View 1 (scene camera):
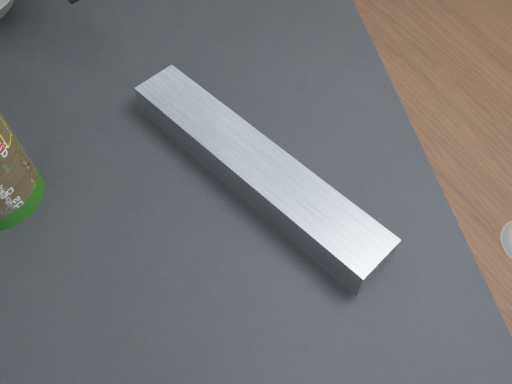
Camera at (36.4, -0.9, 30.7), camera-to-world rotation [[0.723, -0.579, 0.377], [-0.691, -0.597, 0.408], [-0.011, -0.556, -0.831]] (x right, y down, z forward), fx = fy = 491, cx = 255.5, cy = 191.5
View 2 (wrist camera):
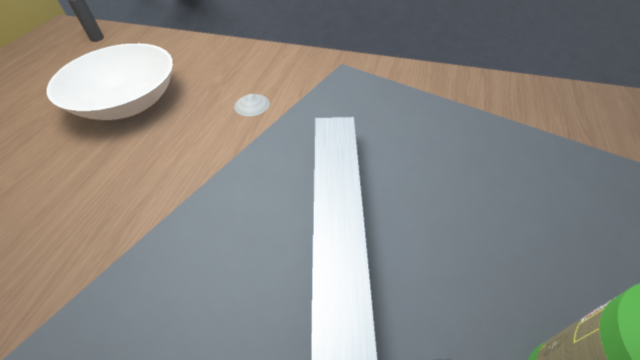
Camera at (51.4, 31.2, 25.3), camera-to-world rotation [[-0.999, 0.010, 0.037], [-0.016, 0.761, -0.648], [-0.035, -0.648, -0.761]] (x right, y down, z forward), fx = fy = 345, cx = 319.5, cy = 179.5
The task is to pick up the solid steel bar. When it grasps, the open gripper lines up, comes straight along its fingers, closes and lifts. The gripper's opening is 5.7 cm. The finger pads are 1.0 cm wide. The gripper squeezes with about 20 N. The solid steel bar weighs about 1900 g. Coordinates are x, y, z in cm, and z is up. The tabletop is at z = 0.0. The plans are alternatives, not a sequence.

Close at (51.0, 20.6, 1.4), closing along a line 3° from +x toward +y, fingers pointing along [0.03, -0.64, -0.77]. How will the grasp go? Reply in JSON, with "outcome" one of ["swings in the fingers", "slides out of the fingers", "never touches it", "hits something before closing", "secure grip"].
{"outcome": "swings in the fingers"}

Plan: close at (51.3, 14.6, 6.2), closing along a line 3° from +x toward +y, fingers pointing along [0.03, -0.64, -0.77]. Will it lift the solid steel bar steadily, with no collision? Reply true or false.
false
